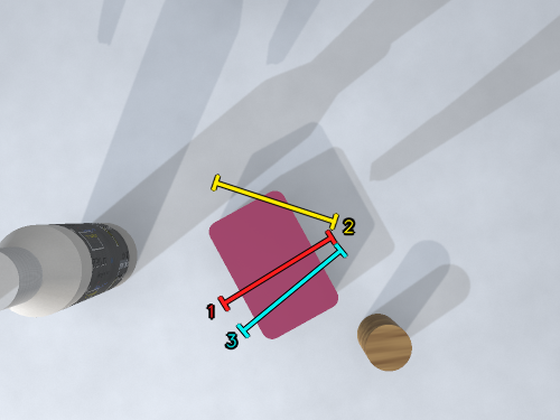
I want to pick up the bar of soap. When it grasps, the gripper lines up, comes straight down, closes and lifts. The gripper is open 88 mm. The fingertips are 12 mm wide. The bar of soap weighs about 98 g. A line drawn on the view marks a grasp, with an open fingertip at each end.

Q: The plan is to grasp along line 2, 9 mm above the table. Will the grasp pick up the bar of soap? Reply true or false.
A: false
